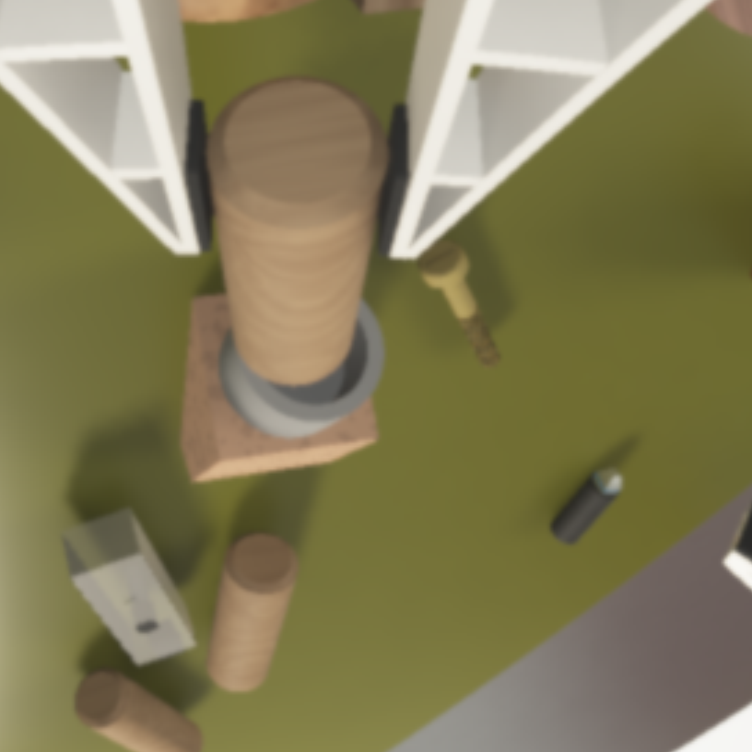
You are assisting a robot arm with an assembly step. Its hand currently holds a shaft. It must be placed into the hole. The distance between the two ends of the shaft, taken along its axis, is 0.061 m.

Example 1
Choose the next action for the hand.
Swing the shaft's tail end 15.1° right and 3.6° toward the bottom of the picture, pivoting on its leading end. Shift the shaft 7 mm right and 1 mm toward the top of the picture. Then guide it straight in.
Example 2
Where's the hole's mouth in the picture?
(312, 346)
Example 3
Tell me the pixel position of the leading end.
(293, 331)
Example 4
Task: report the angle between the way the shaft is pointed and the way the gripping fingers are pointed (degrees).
0.0°
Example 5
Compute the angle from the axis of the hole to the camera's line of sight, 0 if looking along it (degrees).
22.3°
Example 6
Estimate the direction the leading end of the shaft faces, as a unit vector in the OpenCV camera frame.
[-0.03, 0.15, 0.99]
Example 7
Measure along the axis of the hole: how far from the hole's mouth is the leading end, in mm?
12 mm
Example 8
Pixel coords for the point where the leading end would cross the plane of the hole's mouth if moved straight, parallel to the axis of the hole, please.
(273, 350)
